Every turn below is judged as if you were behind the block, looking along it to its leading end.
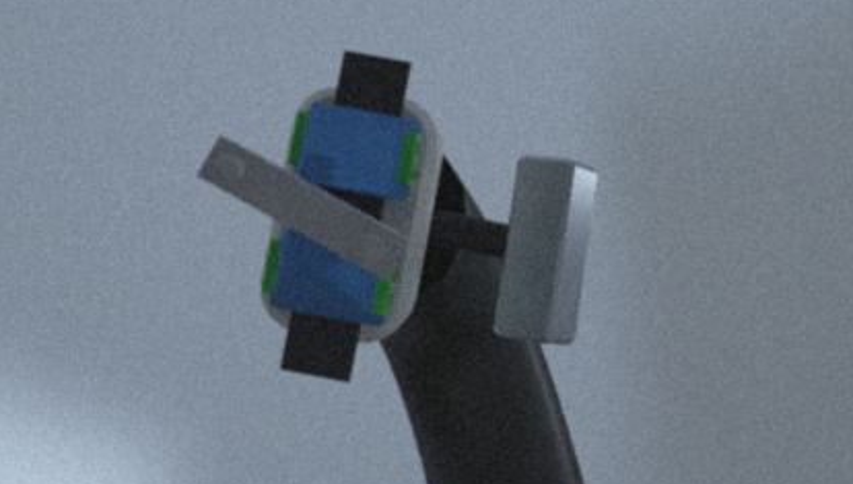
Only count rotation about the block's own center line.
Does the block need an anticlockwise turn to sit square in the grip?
No
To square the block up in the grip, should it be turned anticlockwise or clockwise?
Clockwise
